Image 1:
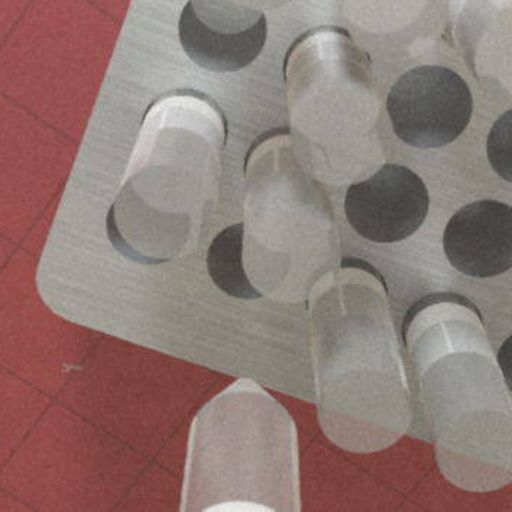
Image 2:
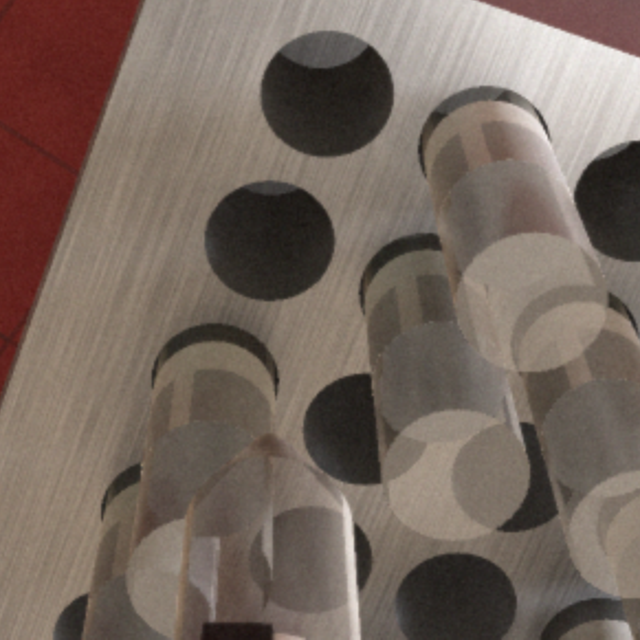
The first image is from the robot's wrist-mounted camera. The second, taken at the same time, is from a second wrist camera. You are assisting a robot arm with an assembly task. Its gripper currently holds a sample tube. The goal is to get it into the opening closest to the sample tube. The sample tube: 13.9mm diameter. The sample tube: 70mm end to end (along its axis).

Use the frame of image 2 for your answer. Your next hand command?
It's lined up and straight, so guide it straight in.
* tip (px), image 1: (245, 389)
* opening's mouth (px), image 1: (248, 260)
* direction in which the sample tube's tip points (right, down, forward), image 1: [-0.01, -0.28, 0.96]
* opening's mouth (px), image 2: (269, 241)
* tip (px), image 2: (269, 450)
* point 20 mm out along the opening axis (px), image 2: (268, 321)
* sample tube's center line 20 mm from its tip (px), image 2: (267, 586)
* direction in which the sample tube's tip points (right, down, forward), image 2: [-0.01, -0.28, 0.96]
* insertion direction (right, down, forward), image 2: [-0.01, -0.28, 0.96]
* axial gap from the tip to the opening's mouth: 45 mm
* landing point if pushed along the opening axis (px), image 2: (273, 243)
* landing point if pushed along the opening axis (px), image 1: (249, 258)
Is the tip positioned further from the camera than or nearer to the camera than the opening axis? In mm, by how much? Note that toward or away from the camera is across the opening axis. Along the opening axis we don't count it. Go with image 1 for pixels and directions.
0 mm
